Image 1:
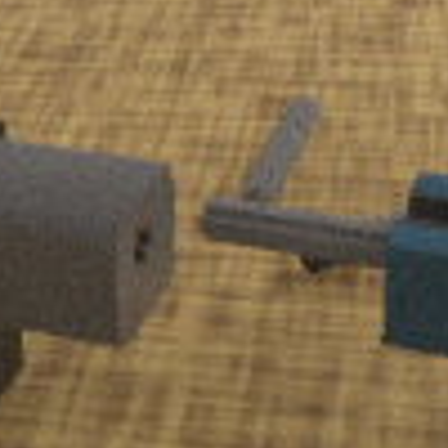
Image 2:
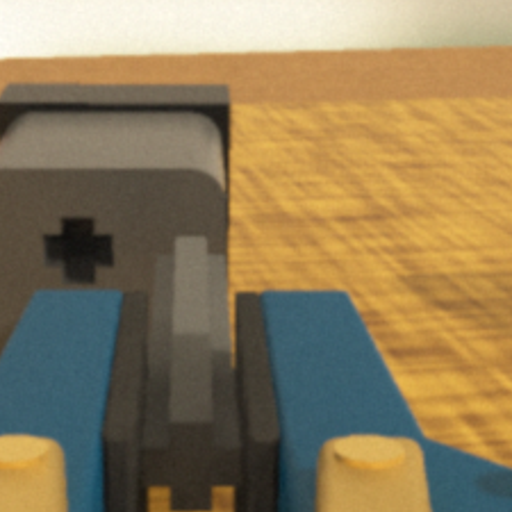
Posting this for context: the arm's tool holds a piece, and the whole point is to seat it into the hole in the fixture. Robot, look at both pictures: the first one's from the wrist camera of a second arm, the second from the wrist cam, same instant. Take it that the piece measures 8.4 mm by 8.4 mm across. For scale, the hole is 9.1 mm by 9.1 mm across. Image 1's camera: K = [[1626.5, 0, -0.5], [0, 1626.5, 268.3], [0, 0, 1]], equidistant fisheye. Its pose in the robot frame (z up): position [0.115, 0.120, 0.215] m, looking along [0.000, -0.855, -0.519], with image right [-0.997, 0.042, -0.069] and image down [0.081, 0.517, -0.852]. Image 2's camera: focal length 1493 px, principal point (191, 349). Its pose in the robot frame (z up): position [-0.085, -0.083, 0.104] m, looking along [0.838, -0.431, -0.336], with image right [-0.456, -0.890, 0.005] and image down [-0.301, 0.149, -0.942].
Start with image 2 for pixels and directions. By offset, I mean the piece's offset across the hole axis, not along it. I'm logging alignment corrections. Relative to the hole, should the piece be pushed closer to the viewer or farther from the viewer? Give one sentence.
It should be pushed farther from the viewer.
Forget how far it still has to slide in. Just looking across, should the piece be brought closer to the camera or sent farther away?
farther away
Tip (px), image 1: (207, 217)
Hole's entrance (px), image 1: (141, 246)
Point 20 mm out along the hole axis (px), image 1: (238, 263)
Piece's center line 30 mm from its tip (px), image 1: (350, 241)
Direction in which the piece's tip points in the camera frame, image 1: [-0.91, -0.16, 0.39]
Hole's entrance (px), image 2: (78, 250)
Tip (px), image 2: (191, 269)
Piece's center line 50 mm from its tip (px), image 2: (191, 423)
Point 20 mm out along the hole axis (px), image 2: (65, 297)
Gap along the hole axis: 9 mm
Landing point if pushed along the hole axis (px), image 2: (191, 249)
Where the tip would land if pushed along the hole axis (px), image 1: (166, 211)
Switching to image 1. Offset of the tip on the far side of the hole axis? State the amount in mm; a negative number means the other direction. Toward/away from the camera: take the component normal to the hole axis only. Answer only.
12
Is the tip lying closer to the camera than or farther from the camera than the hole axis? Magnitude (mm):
Farther, 12 mm
